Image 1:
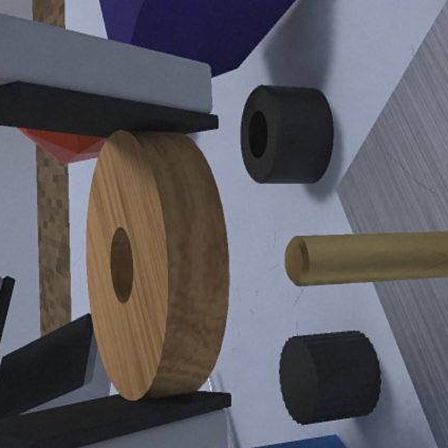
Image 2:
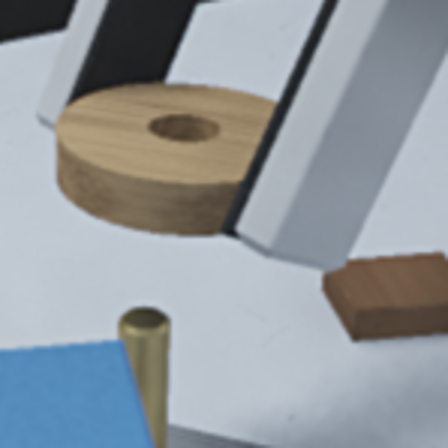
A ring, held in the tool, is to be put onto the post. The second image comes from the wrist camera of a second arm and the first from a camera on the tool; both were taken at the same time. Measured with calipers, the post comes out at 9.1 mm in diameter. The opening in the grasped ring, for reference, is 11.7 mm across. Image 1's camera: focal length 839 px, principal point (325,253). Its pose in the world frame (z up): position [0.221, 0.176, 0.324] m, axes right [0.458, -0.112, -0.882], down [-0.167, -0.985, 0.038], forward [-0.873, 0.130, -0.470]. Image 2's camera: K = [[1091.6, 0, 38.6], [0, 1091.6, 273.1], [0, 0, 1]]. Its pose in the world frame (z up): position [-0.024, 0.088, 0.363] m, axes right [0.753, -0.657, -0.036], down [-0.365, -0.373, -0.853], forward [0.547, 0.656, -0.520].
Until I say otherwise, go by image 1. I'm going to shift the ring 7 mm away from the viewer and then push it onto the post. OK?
Not yet. Swing the ring's back end 2 degrees away from the viewer, pivoting on its leading end. Then make that move, and guide it straight on.
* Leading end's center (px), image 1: (177,263)
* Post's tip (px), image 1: (293,261)
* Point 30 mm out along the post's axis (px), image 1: (125,269)
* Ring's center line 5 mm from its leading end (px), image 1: (146,264)
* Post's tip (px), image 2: (144,317)
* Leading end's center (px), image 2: (180,179)
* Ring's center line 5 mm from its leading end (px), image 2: (182,150)
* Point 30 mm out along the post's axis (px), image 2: (147,157)
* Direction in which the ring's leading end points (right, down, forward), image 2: [0.00, 0.86, 0.50]
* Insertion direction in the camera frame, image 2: [0.04, 0.85, 0.52]
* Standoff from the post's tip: 24 mm
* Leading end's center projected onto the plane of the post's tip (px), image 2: (176,302)
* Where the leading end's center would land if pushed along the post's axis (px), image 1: (312,256)
